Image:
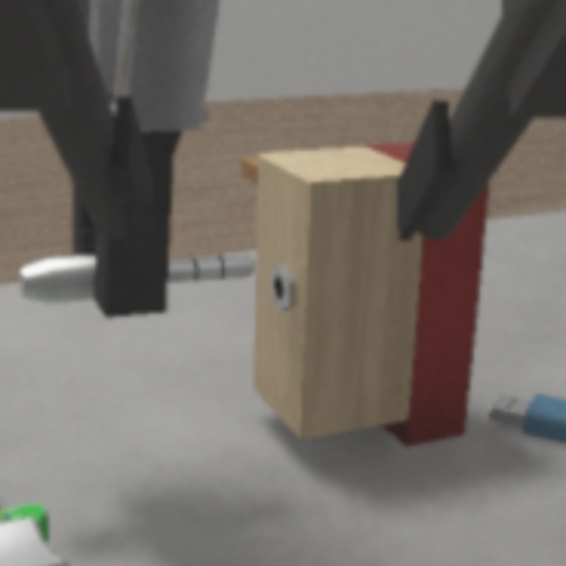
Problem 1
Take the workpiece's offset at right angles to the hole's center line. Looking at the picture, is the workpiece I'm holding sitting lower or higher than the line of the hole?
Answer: higher

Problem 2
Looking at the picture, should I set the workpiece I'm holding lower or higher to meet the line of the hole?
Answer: lower

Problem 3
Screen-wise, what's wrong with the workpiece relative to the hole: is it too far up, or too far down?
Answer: It's too far up on the screen.

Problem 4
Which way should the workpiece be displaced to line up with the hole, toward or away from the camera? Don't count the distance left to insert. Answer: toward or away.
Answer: away

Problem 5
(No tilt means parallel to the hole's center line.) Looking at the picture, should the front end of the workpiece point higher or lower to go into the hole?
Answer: higher

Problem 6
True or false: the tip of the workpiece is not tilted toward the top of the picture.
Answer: True

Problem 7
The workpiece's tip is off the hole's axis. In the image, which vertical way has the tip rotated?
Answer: Down
